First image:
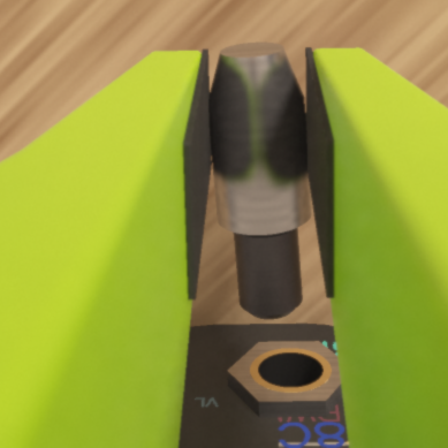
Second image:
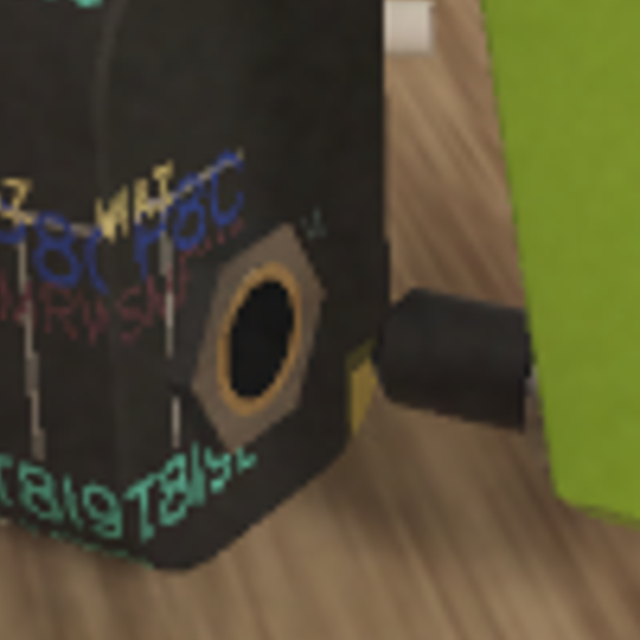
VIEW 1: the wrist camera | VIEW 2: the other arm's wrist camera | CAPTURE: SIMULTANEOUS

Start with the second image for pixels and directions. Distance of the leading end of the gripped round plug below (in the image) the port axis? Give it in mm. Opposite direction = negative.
-2

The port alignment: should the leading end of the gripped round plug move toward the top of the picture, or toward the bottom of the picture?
Down

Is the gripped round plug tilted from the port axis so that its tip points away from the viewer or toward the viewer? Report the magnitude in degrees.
Toward, 2.9 deg

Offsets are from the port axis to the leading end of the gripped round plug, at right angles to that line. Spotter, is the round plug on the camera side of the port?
No

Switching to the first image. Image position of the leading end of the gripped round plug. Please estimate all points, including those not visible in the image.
[271, 308]

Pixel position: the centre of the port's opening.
[290, 369]

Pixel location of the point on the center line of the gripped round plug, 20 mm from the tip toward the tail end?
[261, 174]

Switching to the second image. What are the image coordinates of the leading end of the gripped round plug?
[392, 343]

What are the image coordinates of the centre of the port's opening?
[259, 339]

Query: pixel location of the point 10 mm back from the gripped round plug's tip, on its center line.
[514, 369]

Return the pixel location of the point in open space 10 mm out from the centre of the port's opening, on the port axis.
[373, 368]

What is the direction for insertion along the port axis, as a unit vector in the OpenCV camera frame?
[-0.81, -0.24, 0.53]

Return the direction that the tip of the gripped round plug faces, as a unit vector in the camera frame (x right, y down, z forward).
[-0.85, -0.21, 0.49]

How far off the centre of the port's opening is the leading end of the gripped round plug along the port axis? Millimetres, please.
10 mm

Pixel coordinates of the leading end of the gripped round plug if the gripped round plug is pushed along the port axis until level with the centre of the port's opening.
[278, 315]

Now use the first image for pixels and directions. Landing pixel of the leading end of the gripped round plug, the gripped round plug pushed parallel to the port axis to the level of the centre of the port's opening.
[272, 373]
